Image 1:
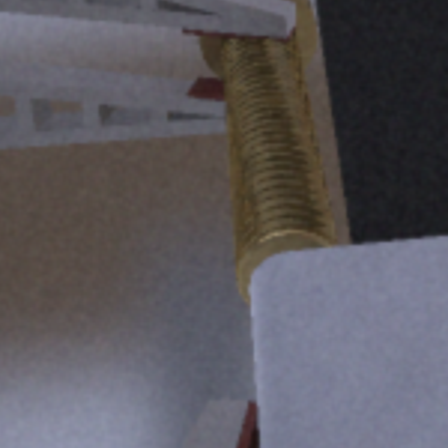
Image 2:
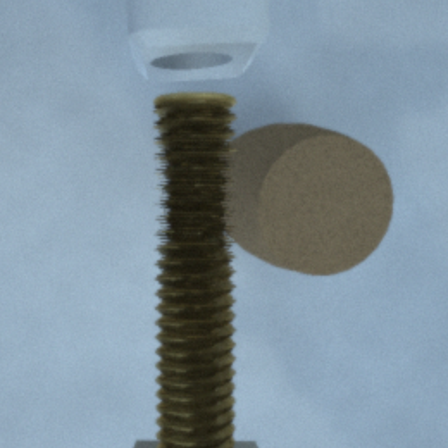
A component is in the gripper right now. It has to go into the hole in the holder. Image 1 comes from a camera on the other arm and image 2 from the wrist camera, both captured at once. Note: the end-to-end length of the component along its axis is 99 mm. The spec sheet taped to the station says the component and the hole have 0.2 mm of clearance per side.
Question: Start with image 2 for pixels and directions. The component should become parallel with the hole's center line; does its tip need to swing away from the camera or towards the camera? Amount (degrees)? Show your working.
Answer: If it were straight, the component would be seen about 82° from end-on
It's seen about 82° from end-on
Its back end leans 82 - 82 = 0°
=> 0°

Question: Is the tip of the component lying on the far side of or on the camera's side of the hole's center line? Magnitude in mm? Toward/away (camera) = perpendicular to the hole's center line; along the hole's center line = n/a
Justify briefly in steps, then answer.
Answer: Image 2: tip at [194, 98], hole at [191, 61]
Image 1: tip at [290, 278], hole at [375, 304]
Let g be the gap along the axis, d the offset away from image 2's camera, and s the offset to the right in image 2
s ≈ 0.3 mm
In image 2 it looks 6.4 mm out along the axis: 0.98 g + 0.19 d = 6.4
In image 1 it looks -11.1 mm across the axis (right is positive): 0.98 d - 0.2 s = -11.1
Solving: g = 8.7 mm, d = -11.3 mm
=> Camera's side, 11.3 mm

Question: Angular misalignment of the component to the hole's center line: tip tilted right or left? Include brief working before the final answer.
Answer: Tip at [194, 98]
50 mm back along its center line: [195, 361]
If it were straight, that would be at [206, 361]
The difference has a component of 11.3 px left
At about 5.1 px/mm, that's 11.3 / 5.1 = 2.2 mm
Its back end leans asin(2.2 / 50) = 3° that way, so its tip points right
=> Right
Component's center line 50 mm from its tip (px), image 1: [269, 117]
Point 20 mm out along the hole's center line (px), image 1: [358, 230]
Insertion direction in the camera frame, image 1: [0.20, 0.44, -0.87]
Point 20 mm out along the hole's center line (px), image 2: [196, 163]
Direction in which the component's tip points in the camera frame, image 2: [-0.01, -0.99, -0.15]
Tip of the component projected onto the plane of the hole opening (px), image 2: [192, 49]
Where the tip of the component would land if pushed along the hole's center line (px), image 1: [295, 313]

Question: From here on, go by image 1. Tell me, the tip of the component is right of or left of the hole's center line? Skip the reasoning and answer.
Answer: Left

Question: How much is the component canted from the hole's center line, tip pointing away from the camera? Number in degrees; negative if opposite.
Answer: 3

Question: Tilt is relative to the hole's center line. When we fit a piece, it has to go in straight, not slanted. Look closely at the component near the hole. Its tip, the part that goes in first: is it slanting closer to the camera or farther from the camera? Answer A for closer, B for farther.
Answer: B
